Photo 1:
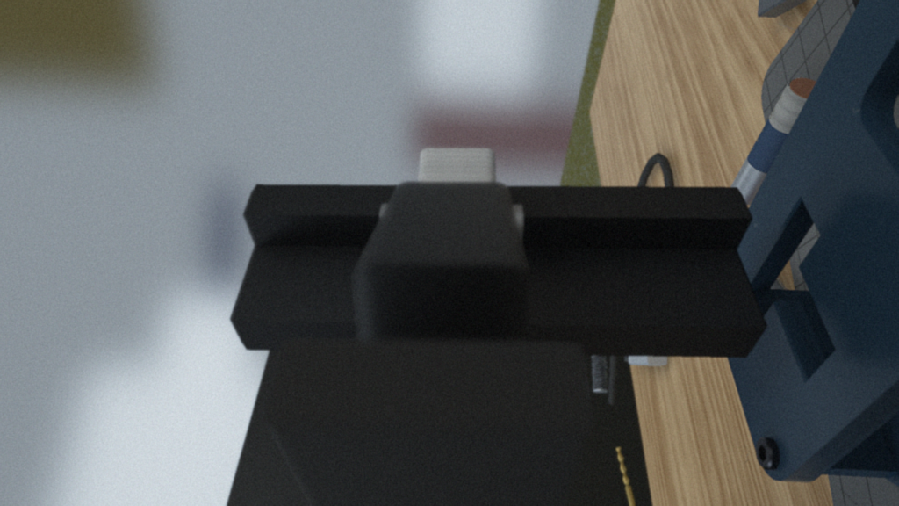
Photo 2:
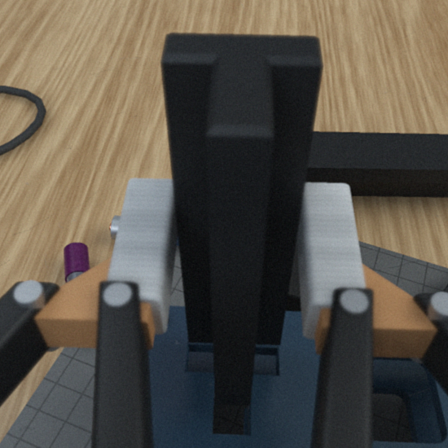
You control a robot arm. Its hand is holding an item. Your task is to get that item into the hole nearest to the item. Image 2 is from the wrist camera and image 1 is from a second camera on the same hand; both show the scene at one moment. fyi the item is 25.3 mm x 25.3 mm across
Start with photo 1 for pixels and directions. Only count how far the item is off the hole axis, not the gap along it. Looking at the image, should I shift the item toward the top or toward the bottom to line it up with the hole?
Shift it toward the bottom of the image.
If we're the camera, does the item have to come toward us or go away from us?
toward us
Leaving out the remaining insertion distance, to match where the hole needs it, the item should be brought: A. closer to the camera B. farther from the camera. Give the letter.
A
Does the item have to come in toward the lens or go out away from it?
in
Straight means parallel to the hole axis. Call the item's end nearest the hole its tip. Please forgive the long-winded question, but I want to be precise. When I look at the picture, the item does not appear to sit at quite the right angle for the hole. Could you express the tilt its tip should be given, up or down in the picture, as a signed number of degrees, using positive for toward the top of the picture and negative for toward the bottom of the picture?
-2°
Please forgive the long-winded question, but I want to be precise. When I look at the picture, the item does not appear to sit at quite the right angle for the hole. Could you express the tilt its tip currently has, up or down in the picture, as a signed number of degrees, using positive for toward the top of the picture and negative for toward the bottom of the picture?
+2°
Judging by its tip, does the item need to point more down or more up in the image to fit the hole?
down
